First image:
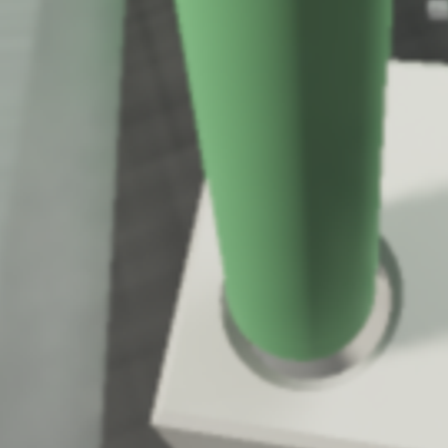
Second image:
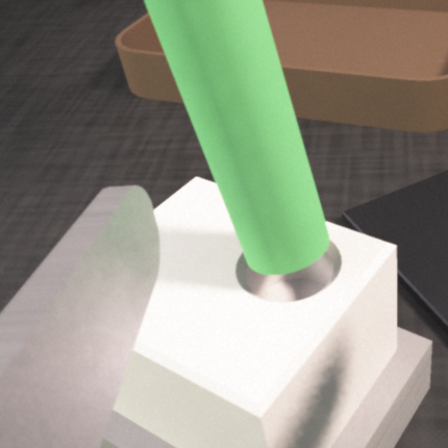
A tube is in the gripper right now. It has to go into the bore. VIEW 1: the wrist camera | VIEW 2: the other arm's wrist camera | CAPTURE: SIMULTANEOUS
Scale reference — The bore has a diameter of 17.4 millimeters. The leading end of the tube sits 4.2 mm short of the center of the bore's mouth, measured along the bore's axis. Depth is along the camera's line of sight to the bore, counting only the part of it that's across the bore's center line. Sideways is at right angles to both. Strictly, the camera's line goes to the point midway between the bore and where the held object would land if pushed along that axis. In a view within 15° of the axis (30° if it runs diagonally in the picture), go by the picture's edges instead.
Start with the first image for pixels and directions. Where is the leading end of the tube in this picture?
(300, 283)

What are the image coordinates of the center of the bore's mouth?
(310, 294)

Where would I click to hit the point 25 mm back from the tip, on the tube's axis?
(295, 194)

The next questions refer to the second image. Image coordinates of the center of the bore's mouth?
(288, 263)

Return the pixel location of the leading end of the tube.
(287, 247)

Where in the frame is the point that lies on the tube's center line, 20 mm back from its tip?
(257, 156)

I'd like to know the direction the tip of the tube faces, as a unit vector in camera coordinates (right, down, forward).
[0.22, 0.79, 0.58]

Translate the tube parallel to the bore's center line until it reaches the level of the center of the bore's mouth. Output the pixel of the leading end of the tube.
(290, 263)

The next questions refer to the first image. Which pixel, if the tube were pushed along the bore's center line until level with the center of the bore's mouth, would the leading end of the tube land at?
(308, 297)

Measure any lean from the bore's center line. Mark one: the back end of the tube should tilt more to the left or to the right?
left

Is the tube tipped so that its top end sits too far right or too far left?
right

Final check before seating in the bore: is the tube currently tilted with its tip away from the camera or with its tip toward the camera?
It is tilted with its tip 6.4° away from the camera.

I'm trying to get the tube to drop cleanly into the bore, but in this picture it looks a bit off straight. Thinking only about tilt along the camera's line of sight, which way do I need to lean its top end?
Away from the camera

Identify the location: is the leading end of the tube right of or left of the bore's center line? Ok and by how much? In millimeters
0 mm

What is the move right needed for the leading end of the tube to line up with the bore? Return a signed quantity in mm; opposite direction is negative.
0
